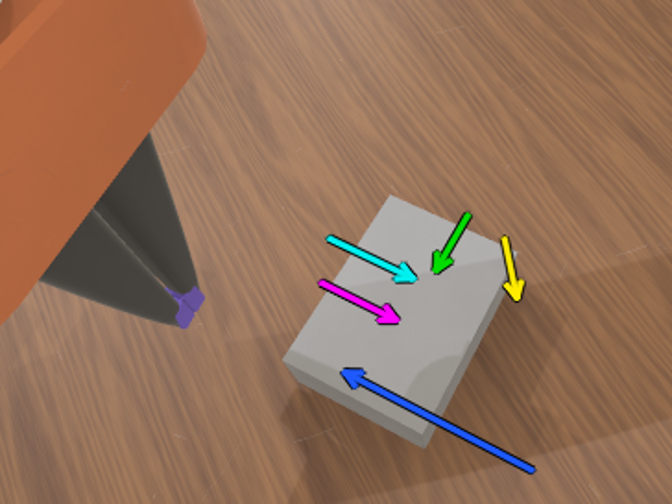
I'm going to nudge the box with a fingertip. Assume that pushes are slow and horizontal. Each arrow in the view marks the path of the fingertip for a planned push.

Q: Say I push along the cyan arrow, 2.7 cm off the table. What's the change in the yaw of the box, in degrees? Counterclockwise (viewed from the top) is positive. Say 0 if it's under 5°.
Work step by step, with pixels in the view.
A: The push goes from [329, 238] to [412, 278].
In the view, it goes mostly right.
The center of mass is at [406, 317]. Projected to the push's height, it's at [405, 311].
The push's line passes above the center of mass.
Pushing right, above the center of mass, turns it clockwise.
Answer: -14
